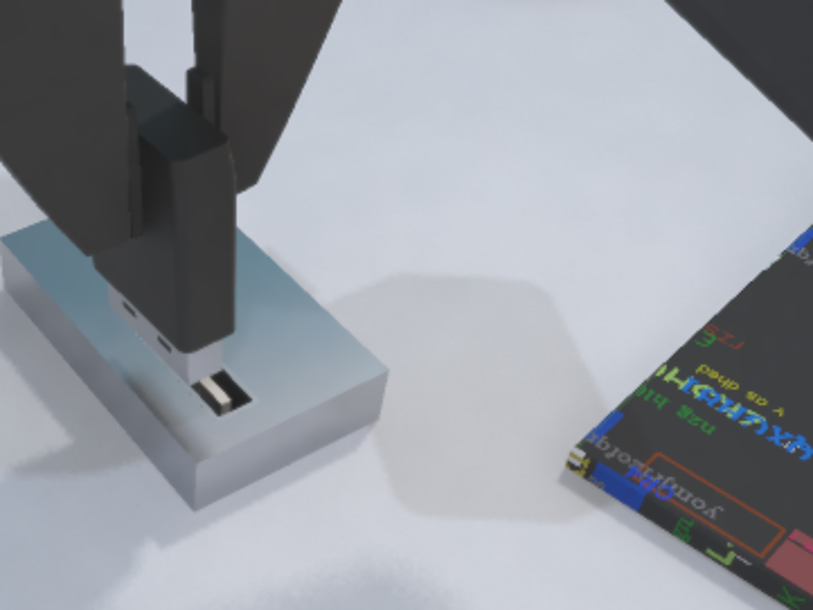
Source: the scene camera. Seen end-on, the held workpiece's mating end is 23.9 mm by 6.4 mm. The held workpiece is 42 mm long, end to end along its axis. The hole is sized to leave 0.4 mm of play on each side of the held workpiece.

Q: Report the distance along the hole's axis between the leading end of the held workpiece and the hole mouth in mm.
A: 10.1 mm
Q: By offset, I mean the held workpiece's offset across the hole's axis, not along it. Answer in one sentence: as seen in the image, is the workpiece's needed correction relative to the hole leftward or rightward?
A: Its needed correction is rightward.
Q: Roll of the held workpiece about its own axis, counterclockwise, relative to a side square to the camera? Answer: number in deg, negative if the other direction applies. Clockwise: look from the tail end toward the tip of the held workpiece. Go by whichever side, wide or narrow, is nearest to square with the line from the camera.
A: 31.3
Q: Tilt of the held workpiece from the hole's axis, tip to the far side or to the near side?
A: near side
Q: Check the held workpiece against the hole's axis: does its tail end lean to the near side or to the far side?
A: far side
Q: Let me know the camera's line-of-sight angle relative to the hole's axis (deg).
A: 45.2 deg
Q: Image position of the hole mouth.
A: [194, 365]
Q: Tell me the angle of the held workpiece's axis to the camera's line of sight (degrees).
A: 48.5 deg
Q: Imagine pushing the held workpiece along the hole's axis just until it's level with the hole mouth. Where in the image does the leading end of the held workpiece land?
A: [163, 381]
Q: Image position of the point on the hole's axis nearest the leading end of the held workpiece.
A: [197, 321]
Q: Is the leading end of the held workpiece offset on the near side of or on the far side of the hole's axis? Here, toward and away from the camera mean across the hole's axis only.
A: near side
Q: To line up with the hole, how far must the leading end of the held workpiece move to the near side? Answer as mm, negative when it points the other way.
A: -4.2
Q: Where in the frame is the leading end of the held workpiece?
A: [164, 338]
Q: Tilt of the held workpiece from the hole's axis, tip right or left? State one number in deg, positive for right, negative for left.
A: 3.1
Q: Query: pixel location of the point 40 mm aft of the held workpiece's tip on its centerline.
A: [153, 124]
